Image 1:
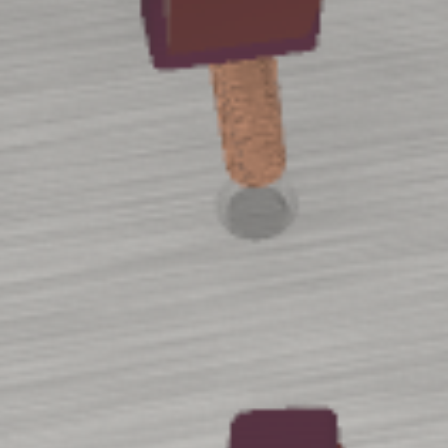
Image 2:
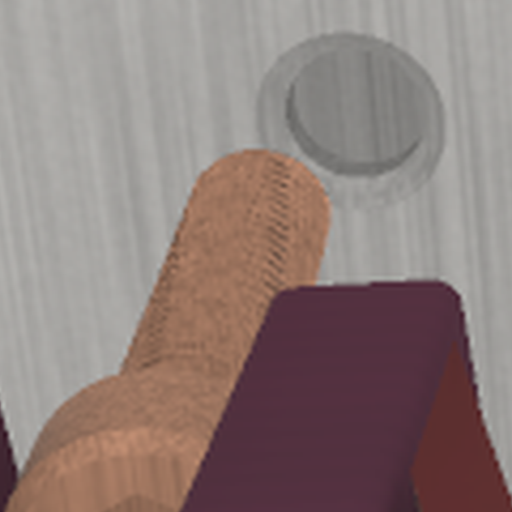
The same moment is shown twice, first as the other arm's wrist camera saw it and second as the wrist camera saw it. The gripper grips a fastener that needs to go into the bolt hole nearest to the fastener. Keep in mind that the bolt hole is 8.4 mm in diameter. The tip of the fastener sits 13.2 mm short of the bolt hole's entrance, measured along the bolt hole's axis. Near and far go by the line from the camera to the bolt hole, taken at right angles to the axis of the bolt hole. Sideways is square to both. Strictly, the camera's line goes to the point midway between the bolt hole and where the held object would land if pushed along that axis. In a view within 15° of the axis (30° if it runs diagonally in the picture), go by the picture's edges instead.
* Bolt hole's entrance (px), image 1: (256, 204)
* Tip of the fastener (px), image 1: (256, 165)
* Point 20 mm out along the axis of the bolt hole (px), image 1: (245, 114)
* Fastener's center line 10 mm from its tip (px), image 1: (249, 112)
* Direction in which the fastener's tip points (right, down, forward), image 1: [0.02, 0.49, 0.87]
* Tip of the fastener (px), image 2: (260, 212)
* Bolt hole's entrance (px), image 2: (351, 122)
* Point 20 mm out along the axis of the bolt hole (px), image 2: (290, 251)
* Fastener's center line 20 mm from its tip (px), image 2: (212, 362)
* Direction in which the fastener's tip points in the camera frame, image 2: [-0.11, -0.40, 0.91]
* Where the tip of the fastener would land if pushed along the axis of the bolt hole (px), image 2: (303, 130)
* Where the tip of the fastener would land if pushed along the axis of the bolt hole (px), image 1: (262, 221)
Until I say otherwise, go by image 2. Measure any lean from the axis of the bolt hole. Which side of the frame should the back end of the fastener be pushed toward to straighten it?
Left
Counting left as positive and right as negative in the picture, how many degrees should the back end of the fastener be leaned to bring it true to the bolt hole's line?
4°
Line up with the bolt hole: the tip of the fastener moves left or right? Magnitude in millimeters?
2 mm right
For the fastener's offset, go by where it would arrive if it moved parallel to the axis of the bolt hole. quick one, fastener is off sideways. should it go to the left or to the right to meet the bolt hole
to the right
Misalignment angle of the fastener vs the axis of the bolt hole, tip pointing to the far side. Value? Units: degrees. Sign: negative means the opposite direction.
2
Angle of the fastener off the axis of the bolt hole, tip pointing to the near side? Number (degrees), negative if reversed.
-2
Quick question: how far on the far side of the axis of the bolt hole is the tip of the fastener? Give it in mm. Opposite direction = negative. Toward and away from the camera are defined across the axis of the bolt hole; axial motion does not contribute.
2
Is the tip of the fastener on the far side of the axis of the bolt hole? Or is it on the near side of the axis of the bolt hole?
Far side
